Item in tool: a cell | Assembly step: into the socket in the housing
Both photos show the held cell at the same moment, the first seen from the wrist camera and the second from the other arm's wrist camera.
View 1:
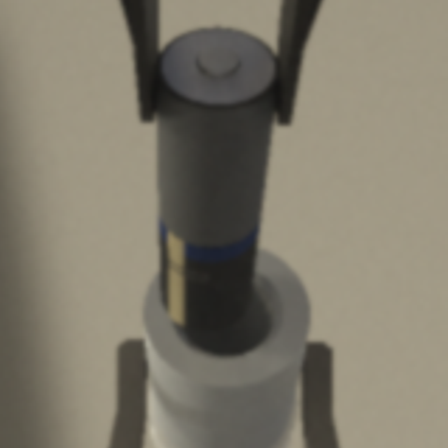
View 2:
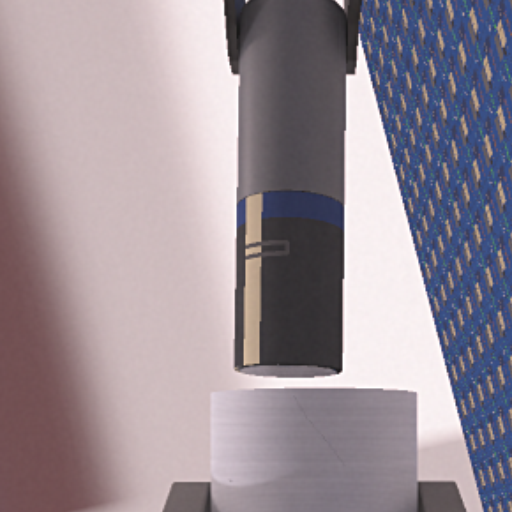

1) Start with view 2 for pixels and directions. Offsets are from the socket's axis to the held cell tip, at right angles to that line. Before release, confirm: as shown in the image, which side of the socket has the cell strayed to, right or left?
Left
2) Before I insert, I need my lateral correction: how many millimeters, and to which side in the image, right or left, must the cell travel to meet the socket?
5 mm, right
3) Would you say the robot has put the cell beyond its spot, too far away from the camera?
Yes
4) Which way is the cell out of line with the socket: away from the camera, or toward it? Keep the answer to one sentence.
It is out of line away from the camera.
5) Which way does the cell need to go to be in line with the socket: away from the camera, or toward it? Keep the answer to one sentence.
It needs to go toward the camera.
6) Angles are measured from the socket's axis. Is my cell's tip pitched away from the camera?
No.
